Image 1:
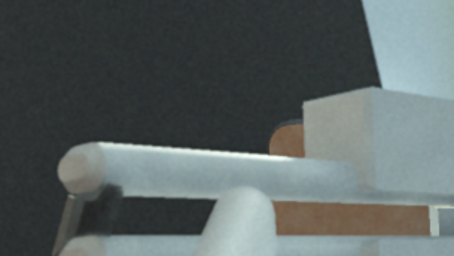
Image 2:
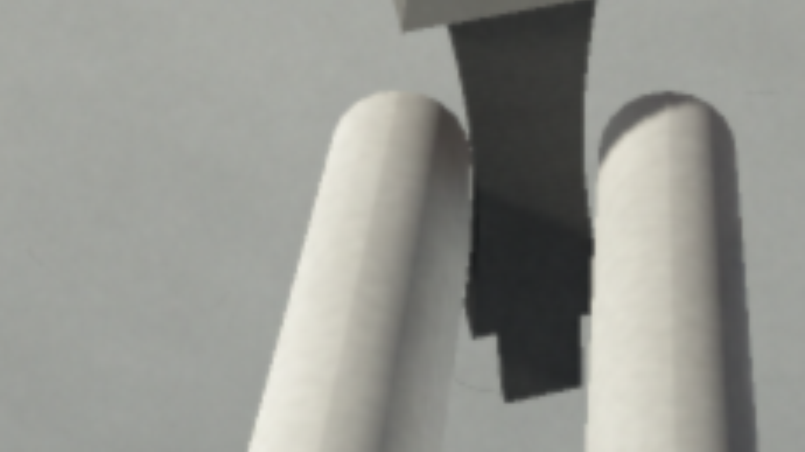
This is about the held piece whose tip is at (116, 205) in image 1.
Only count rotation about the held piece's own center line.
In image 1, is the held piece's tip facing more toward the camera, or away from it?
toward

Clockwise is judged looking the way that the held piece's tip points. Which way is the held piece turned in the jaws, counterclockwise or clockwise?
counterclockwise

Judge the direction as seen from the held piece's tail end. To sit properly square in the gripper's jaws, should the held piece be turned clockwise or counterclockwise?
clockwise

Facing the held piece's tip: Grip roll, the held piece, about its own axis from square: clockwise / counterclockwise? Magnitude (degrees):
14.2 degrees clockwise

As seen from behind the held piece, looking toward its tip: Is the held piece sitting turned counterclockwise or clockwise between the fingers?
counterclockwise
